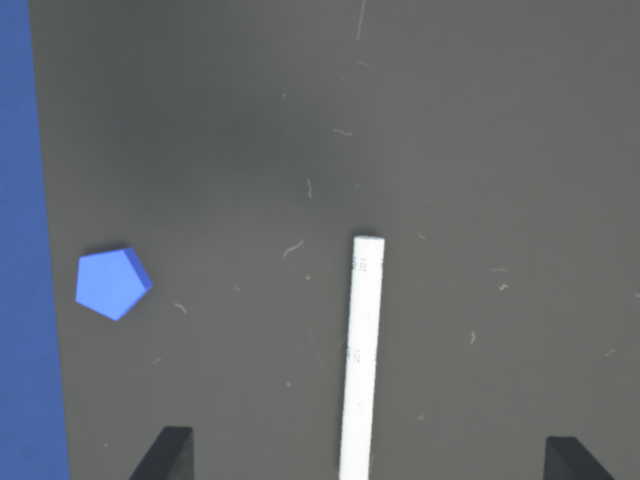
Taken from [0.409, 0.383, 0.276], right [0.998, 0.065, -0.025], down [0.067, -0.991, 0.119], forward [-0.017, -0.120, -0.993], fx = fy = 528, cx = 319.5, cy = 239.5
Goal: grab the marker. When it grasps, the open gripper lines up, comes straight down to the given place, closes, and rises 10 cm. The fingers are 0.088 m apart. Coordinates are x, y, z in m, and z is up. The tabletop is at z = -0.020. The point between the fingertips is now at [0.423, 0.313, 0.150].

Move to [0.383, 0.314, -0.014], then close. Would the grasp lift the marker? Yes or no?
No
